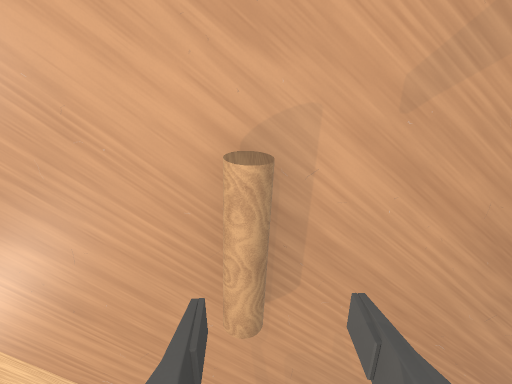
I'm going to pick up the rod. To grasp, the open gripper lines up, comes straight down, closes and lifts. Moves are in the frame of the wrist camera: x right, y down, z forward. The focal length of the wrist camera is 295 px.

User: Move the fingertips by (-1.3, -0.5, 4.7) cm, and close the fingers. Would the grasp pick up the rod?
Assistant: No
